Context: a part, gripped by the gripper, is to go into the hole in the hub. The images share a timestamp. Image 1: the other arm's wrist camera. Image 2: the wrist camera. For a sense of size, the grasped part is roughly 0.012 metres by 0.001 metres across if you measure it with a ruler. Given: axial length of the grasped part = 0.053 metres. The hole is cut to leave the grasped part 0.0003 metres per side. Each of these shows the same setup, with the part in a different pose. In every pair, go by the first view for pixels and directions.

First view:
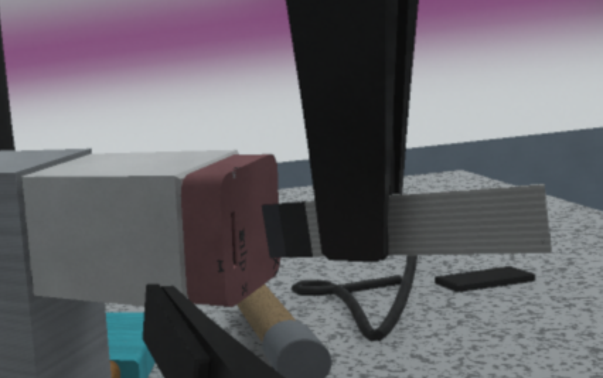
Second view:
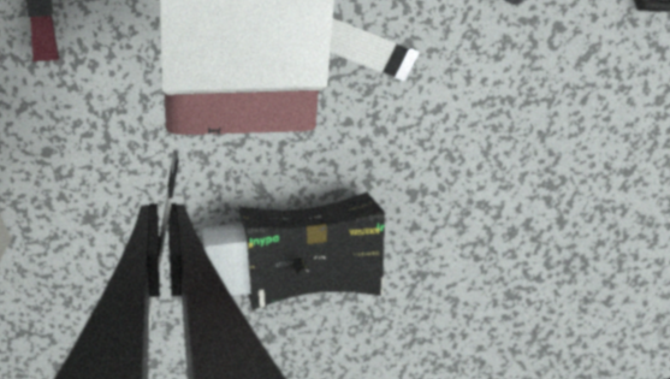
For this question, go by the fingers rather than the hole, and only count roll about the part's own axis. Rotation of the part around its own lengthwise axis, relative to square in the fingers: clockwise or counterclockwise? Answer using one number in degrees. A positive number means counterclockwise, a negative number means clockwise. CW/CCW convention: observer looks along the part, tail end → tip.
-1
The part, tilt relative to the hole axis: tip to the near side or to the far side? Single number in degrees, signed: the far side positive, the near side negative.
12
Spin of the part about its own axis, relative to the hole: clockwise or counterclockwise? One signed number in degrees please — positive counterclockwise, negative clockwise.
0
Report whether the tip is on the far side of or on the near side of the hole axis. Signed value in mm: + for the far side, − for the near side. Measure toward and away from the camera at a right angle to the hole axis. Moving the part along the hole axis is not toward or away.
-4.5
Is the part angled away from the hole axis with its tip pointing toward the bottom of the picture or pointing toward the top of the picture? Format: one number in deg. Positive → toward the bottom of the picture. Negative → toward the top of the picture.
4
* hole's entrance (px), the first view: (234, 239)

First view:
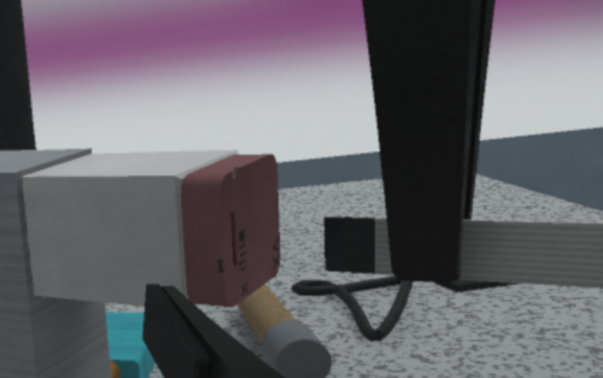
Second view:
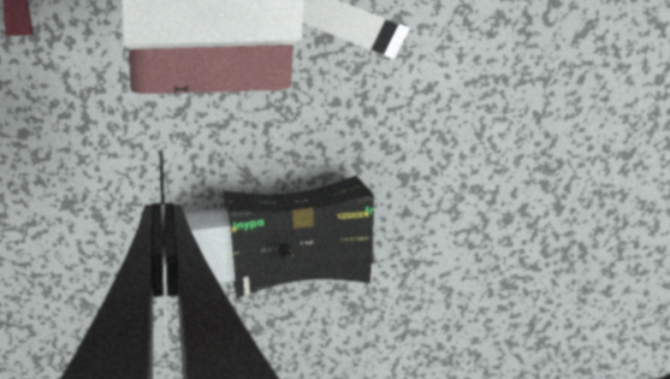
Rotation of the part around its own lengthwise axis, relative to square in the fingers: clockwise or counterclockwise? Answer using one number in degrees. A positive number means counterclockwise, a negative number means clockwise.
0
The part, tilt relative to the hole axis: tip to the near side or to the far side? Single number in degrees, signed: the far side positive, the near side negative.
0
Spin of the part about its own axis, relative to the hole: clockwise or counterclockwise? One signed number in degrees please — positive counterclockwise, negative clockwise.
0
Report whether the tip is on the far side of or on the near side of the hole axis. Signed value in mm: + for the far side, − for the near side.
0.0
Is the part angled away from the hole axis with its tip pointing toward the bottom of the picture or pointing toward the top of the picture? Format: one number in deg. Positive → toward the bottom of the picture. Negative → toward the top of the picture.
0
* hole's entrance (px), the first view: (234, 239)

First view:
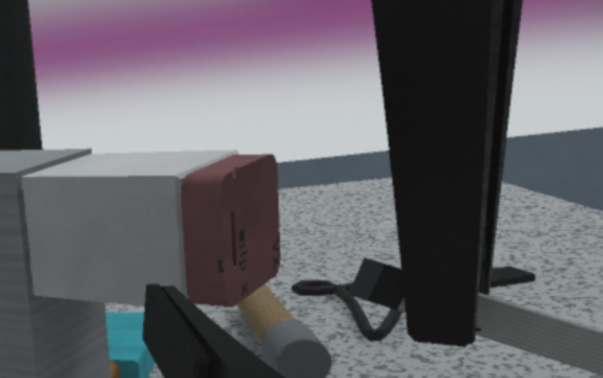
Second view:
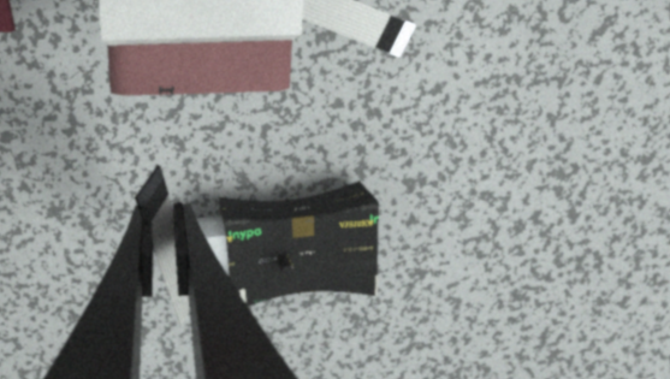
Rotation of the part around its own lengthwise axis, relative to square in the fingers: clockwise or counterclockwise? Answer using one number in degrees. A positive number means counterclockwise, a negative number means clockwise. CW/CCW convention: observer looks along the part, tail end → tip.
28
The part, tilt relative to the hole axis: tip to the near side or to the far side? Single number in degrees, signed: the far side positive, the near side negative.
-17
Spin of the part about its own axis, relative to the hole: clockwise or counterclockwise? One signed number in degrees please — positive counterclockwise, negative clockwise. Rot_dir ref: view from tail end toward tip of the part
30
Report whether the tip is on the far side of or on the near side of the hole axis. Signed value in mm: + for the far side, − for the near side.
1.7
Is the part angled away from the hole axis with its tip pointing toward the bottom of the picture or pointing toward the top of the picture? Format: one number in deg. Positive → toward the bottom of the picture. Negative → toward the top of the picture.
-15
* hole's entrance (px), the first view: (234, 239)
